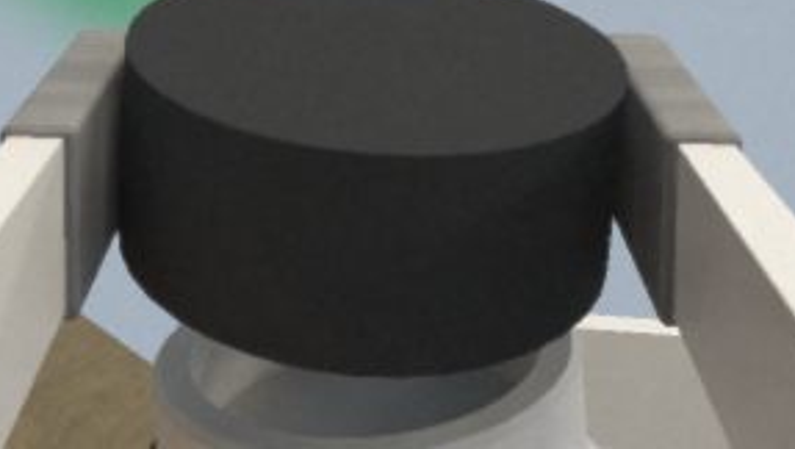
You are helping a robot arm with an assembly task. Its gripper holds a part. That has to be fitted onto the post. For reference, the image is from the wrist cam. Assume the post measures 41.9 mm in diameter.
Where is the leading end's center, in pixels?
[362, 233]
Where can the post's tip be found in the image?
[365, 341]
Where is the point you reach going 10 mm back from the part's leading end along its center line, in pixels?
[369, 137]
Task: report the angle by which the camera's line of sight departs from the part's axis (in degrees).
61
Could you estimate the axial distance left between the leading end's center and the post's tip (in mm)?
11
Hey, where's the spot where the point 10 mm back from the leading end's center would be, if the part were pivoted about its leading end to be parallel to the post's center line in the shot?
[355, 132]
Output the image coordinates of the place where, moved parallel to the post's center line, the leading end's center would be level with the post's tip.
[370, 344]
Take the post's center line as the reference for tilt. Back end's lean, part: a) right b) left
a
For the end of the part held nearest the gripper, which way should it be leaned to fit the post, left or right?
left
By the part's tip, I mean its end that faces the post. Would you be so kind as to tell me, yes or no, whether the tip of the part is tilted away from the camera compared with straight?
Yes
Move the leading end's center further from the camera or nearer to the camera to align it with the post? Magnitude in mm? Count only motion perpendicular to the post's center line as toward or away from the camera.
1 mm further
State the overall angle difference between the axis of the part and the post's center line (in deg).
10
